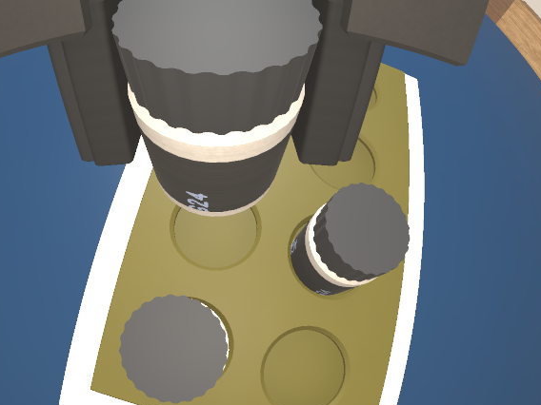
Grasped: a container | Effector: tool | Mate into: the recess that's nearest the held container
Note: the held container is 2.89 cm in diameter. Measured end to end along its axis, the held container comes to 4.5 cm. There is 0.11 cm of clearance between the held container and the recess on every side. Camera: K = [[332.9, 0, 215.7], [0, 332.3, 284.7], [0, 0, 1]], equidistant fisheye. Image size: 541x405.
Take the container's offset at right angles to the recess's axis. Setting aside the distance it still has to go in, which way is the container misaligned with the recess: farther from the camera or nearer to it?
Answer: Farther
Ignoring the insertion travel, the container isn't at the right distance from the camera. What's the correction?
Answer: Bring it closer to the camera.
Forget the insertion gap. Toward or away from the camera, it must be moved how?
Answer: Toward the camera
